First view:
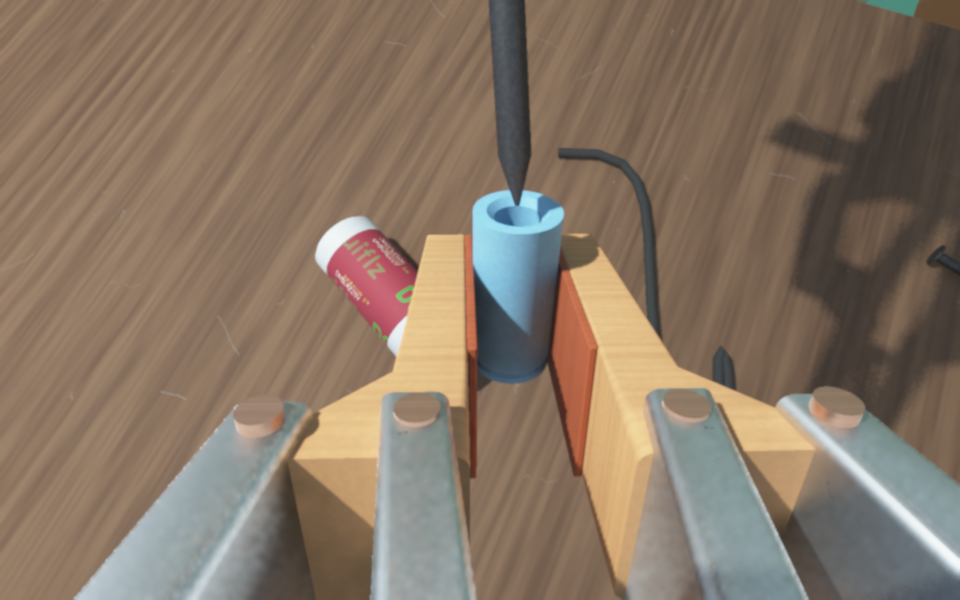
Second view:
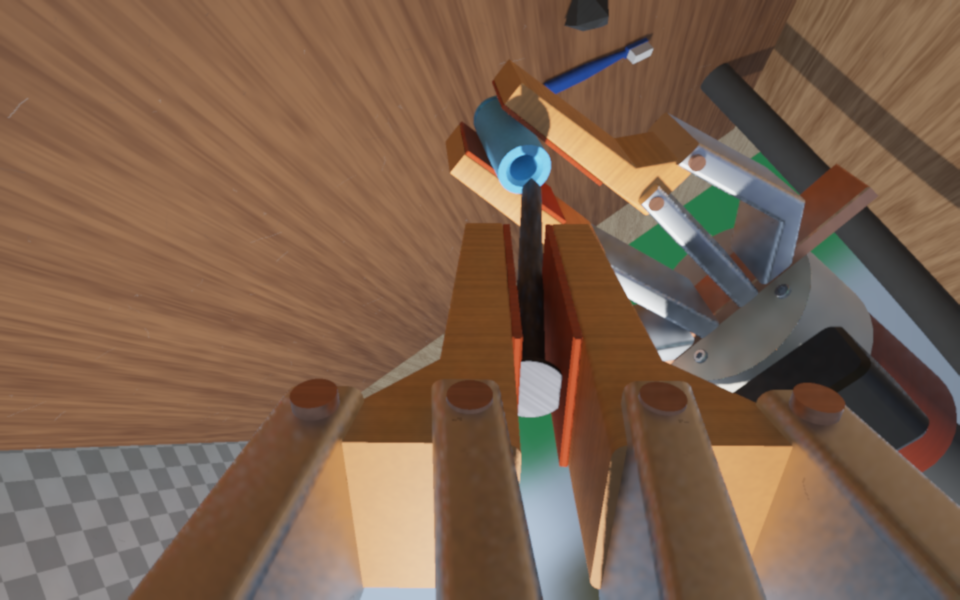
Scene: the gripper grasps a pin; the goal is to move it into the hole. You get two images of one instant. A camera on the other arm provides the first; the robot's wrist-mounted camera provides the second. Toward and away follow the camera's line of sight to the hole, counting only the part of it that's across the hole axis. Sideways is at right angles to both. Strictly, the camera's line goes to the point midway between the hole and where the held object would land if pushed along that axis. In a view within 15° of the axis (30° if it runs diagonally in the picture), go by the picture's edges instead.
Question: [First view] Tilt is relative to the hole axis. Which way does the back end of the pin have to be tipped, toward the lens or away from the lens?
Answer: Toward the lens
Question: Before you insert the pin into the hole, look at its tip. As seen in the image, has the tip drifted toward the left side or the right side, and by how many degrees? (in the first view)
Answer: The right side, 6.1 degrees
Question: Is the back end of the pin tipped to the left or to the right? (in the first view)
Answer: left
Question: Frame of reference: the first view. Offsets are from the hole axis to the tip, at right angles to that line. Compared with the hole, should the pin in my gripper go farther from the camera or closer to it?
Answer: It should go farther from the camera.
